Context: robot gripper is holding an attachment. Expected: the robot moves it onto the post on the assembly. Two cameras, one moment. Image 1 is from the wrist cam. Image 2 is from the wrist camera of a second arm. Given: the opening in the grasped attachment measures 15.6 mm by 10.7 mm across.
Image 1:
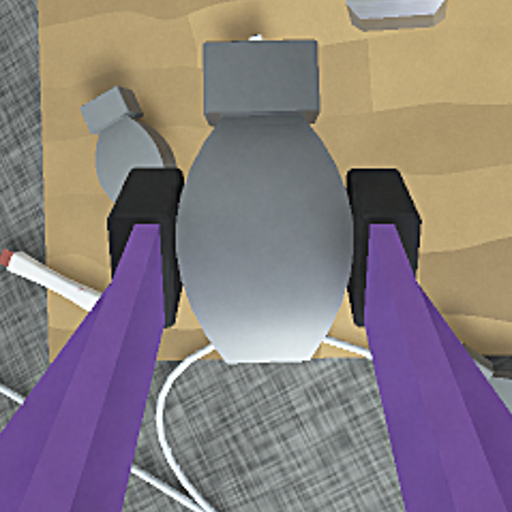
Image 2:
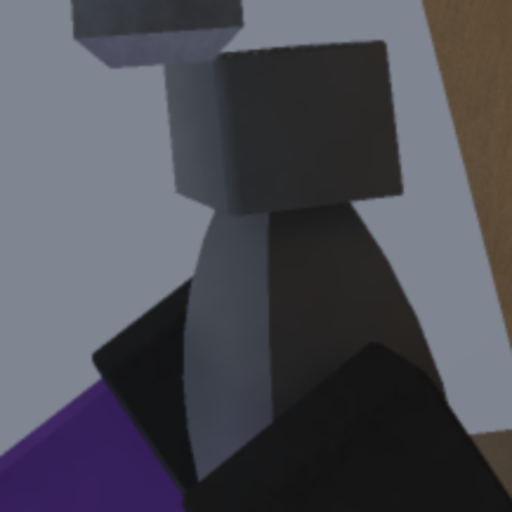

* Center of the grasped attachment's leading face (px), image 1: [260, 51]
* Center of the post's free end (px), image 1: [397, 23]
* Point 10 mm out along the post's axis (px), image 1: [400, 84]
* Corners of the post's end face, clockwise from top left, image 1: [360, 19], [434, 13], [433, 26], [363, 31]
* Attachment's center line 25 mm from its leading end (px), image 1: [263, 192]
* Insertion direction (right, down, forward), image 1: [-0.01, -0.98, 0.18]
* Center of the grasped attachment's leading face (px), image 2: [266, 49]
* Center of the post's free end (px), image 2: [160, 61]
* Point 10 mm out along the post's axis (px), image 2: [172, 215]
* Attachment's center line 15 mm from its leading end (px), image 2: [285, 227]
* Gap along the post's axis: 0.4 mm
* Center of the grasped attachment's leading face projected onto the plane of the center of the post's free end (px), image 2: [266, 44]
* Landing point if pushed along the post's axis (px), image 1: [260, 49]

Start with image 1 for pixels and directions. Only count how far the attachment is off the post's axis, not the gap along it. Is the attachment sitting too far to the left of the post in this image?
Yes

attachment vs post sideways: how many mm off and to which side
22.9 mm, left

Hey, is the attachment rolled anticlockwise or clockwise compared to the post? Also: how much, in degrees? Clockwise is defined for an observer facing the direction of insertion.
Clockwise, 13°

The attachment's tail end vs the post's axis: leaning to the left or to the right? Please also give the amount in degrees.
Right, 1°

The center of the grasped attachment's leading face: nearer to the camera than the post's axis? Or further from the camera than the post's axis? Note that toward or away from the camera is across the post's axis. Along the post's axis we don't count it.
Further

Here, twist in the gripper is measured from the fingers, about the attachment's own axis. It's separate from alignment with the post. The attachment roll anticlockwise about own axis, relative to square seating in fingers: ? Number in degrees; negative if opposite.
0

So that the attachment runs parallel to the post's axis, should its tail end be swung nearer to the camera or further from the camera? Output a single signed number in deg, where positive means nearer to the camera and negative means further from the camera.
1

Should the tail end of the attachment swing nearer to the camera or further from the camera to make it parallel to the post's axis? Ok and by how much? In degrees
Nearer, 1°

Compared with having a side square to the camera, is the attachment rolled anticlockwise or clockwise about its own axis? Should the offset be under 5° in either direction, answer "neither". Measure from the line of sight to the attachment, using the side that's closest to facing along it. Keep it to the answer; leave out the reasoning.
neither
